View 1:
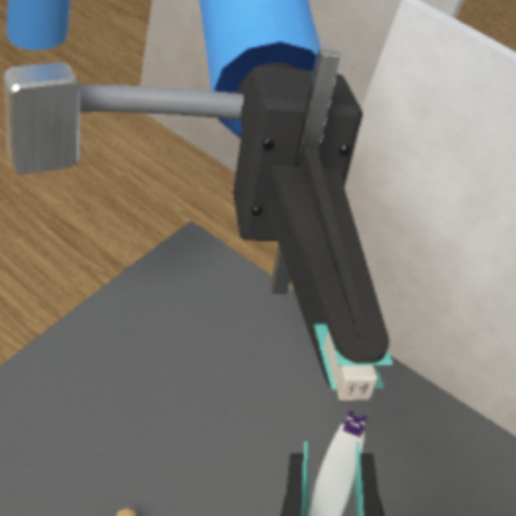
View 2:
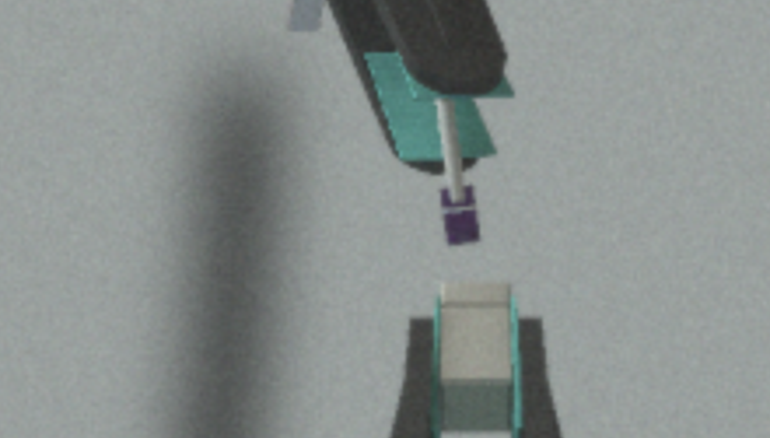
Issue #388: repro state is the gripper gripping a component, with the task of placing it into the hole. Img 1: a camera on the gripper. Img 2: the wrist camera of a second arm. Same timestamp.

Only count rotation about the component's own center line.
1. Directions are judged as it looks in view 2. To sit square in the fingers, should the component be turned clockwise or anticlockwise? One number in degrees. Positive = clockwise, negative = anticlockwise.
17
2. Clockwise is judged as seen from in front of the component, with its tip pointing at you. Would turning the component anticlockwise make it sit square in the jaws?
no
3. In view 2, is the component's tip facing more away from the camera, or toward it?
toward
